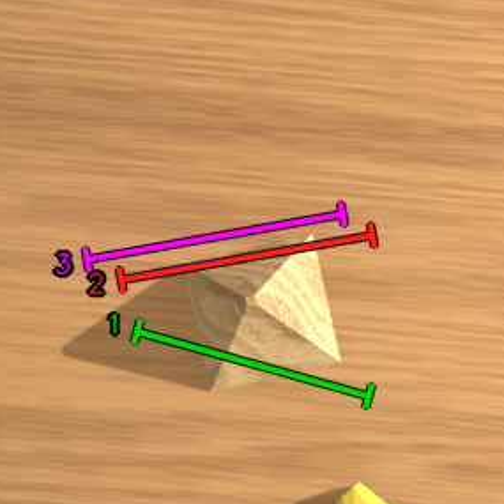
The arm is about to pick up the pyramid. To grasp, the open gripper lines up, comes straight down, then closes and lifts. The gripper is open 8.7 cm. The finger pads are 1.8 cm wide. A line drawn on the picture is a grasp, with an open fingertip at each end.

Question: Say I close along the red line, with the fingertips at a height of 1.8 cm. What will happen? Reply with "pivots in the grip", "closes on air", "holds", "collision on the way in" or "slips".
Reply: slips
